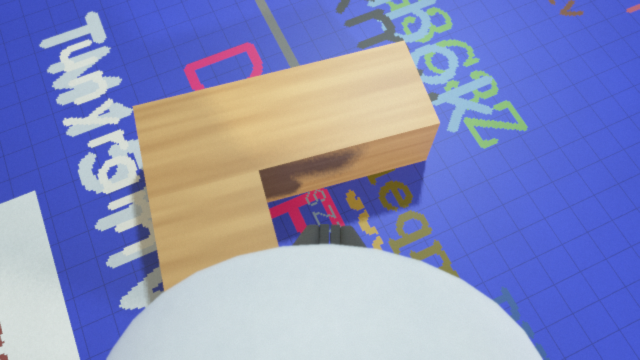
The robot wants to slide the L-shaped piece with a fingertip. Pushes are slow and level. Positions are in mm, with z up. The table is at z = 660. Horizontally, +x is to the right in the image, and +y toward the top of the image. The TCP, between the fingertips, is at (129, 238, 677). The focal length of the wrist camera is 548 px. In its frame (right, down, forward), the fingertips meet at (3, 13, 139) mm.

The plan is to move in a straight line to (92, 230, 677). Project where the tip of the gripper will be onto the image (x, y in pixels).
(184, 261)

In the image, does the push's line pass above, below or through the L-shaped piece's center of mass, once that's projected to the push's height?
Below it

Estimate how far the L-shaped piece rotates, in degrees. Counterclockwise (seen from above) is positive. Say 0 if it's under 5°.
-39
